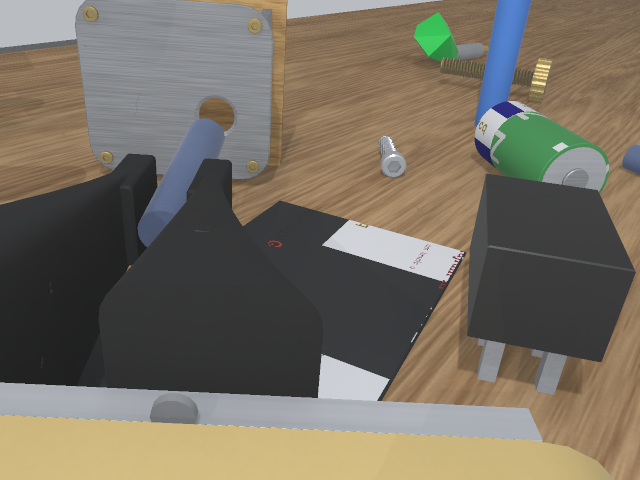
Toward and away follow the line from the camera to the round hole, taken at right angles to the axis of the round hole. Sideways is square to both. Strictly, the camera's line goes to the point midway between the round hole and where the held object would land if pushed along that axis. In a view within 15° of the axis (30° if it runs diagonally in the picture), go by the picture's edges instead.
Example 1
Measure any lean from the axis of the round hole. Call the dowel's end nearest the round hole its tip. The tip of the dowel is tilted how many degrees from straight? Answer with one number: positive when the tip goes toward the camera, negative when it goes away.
+3°
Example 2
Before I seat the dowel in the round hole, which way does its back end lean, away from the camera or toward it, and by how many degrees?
Away from the camera, by 3 degrees.
